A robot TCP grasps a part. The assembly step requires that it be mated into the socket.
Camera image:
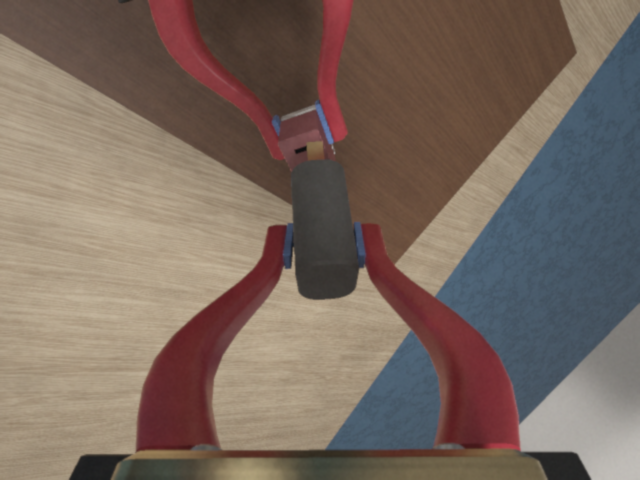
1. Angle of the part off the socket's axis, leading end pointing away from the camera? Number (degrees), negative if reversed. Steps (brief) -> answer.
If it were straight, the part would be seen about 32° from end-on
It's seen about 45° from end-on
Its back end leans 45 - 32 = 13° away from the camera, so its leading end points toward the camera
Answer: -13
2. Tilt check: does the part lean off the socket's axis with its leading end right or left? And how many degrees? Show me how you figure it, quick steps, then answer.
Leading end at (314,154)
50 mm back along its center line: (325,261)
If it were straight, that would be at (315,242)
The difference has a component of 10.5 px right
At about 3.08 px/mm, that's 10.5 / 3.08 = 3.4 mm
Its back end leans asin(3.4 / 50) = 4° that way, so its leading end points left
Answer: 4° left
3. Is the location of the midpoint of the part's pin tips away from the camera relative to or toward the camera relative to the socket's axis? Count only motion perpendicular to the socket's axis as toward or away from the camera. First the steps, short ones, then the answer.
Leading end at (314,154), socket at (308,161)
Gap along the axis ≈ 1.7 mm
Pushed straight in, it lands at (314,152)
Its miss has a component of 9.8 px toward the camera
Scale that way ≈ 2.06 px/mm
Offset = 9.8 / 2.06 = 4.8 mm
Answer: toward
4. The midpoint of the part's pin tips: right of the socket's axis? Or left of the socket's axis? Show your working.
Leading end at (314,154), socket at (308,161)
Gap along the axis ≈ 1.7 mm
Pushed straight in, it lands at (314,152)
Its miss has a component of 6.5 px right
Scale that way ≈ 2.37 px/mm
Offset = 6.5 / 2.37 = 2.7 mm
Answer: right
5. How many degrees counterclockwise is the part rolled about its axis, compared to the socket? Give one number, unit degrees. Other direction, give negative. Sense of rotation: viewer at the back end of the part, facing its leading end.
-18
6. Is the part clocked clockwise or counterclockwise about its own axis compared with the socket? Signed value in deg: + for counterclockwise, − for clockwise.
-18
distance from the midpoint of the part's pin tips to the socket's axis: 5.5 mm
